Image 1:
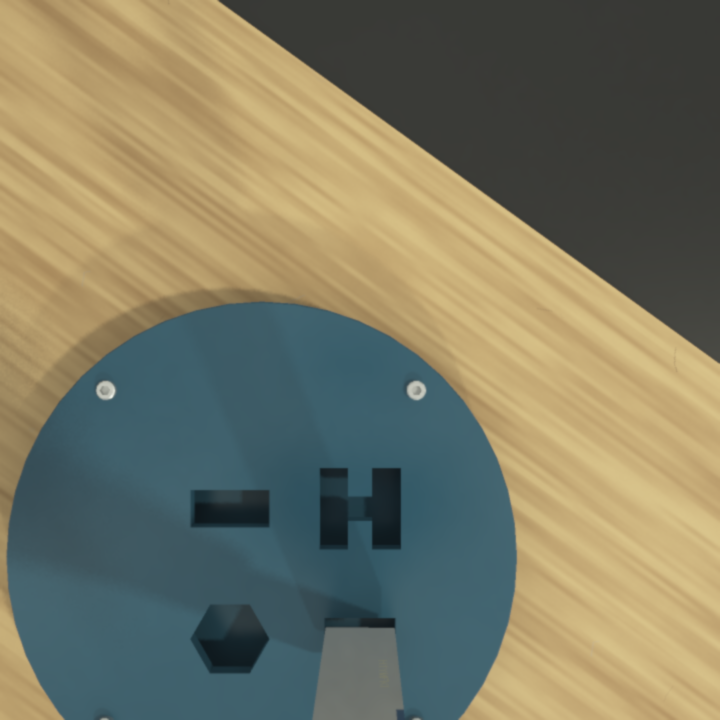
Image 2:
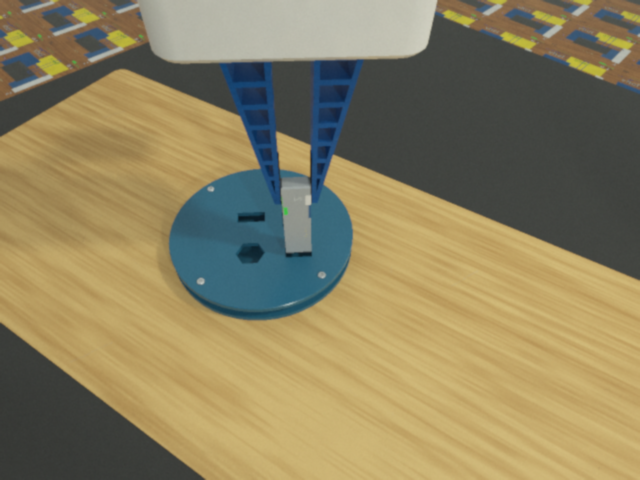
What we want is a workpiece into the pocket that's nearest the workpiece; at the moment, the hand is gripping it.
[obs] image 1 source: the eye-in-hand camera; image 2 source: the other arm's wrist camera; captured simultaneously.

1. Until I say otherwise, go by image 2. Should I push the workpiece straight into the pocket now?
Yes. It's lined up and straight, so slide it straight in.

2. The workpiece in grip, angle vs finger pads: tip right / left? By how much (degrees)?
1° right
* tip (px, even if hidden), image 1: (360, 645)
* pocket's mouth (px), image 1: (360, 639)
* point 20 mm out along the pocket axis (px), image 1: (360, 679)
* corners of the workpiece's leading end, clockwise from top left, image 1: (329, 629), (390, 629), (390, 661), (329, 661)
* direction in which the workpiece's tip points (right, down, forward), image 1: [0.01, 0.01, 1.00]
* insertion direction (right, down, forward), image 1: [0.00, 0.01, 1.00]
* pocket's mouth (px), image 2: (298, 250)
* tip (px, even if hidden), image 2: (298, 247)
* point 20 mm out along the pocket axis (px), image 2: (298, 233)
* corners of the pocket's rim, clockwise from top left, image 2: (285, 245), (311, 243), (312, 256), (285, 257)
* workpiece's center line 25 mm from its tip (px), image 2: (297, 224)
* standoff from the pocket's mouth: 3.9 mm
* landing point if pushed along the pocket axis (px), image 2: (298, 250)
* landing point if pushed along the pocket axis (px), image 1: (360, 638)

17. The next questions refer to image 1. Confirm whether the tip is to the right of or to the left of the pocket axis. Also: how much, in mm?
0.0 mm
